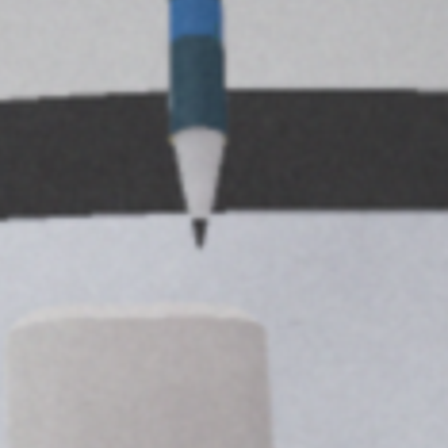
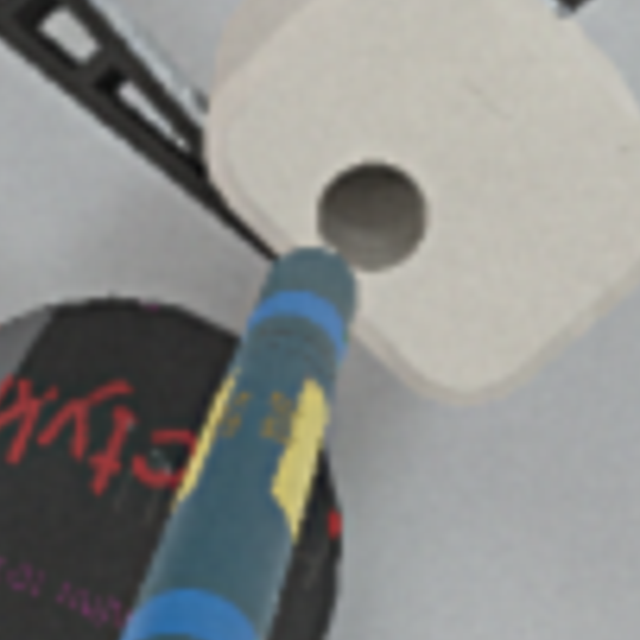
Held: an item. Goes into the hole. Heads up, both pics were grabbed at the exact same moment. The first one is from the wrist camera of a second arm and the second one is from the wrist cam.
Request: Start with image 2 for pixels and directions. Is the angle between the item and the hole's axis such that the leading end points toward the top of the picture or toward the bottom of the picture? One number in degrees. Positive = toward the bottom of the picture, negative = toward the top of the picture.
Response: 0
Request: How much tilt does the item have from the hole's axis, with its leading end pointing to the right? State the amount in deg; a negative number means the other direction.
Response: 5
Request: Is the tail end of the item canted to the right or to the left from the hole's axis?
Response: left
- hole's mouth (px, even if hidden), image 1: [178, 337]
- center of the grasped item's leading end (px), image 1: [199, 249]
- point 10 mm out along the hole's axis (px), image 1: [173, 259]
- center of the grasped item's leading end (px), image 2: [326, 247]
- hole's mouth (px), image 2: [371, 217]
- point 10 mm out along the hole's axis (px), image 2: [374, 245]
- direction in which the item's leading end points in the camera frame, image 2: [0.16, -0.36, 0.92]
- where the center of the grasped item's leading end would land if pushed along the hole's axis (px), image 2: [325, 217]
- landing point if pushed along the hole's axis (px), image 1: [206, 331]
